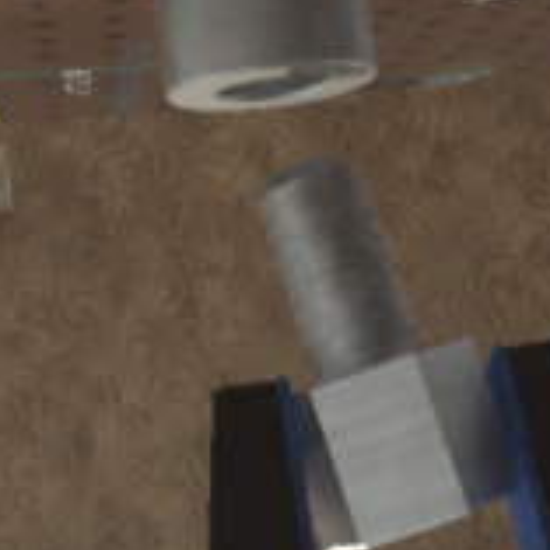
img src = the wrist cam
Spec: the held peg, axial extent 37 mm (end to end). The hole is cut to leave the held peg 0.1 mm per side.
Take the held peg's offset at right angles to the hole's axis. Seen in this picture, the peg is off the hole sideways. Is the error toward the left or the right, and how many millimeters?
Toward the right, 2.0 mm

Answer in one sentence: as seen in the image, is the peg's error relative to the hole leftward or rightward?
Its error is rightward.

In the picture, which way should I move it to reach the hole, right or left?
left

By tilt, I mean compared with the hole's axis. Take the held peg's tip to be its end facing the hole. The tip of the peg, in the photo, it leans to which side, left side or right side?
left

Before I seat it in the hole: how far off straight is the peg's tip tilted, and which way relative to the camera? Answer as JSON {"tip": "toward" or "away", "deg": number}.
{"tip": "away", "deg": 4.5}
